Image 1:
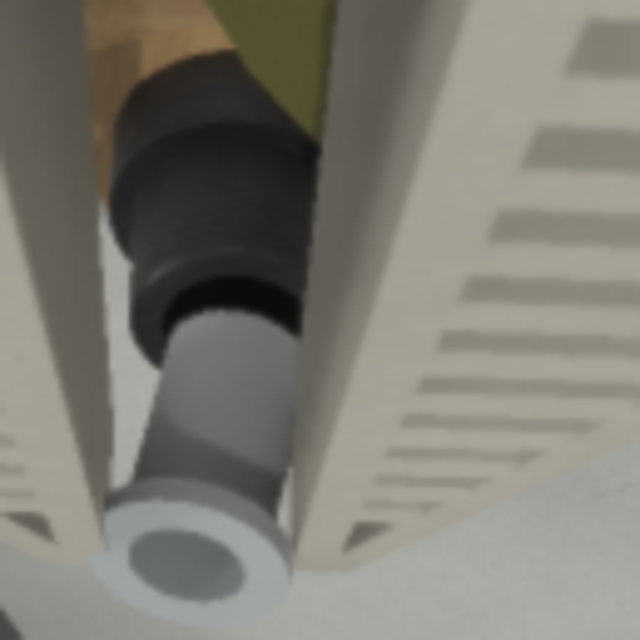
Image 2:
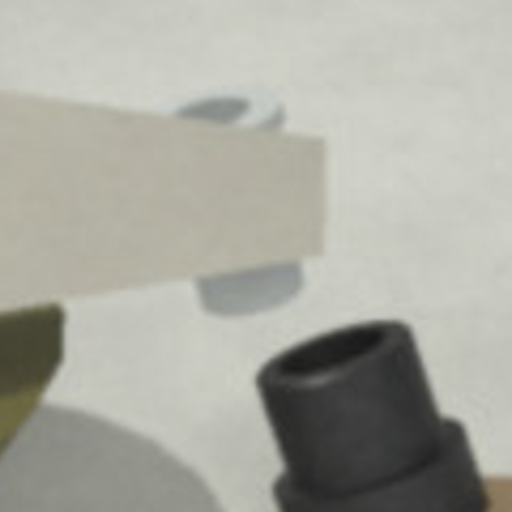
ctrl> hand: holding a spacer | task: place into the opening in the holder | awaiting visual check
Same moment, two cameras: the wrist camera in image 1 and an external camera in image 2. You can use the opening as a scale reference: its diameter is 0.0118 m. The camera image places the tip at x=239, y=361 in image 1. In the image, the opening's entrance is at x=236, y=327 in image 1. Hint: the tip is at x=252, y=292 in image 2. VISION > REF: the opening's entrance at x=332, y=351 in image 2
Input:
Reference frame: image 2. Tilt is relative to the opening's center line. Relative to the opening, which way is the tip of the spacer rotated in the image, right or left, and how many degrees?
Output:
Left, 5 degrees

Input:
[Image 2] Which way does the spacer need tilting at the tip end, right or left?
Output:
Right

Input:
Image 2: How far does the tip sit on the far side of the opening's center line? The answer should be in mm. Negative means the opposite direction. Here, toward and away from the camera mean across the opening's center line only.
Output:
-2

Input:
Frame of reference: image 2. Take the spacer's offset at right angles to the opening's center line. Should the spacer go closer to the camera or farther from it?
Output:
Farther

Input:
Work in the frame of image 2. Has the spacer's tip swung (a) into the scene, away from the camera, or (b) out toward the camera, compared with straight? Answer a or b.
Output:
a

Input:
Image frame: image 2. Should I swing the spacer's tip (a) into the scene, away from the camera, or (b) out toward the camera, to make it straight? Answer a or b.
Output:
b

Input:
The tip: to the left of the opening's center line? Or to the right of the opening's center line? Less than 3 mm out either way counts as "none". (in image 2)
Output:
left

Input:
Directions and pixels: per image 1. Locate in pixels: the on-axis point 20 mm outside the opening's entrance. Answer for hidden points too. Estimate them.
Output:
x=234, y=527

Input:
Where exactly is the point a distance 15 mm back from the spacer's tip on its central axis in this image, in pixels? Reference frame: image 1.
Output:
x=199, y=518

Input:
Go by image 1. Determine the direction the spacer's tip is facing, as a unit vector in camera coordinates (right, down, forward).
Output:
[0.14, -0.83, 0.55]

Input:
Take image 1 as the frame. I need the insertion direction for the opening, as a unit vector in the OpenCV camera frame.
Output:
[-0.04, -0.84, 0.55]

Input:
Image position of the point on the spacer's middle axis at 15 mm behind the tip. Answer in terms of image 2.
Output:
x=218, y=155

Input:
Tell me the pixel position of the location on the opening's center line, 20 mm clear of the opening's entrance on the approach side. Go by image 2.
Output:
x=269, y=167

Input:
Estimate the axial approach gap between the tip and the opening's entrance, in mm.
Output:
9 mm

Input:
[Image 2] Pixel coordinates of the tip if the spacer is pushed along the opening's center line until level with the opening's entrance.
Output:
x=281, y=375

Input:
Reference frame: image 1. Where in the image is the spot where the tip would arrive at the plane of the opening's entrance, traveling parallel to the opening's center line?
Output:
x=240, y=273

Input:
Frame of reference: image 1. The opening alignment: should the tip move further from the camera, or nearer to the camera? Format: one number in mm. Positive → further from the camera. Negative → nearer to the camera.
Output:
6

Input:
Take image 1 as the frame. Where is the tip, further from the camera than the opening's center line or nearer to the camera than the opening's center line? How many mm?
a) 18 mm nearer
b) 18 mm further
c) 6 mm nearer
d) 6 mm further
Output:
c
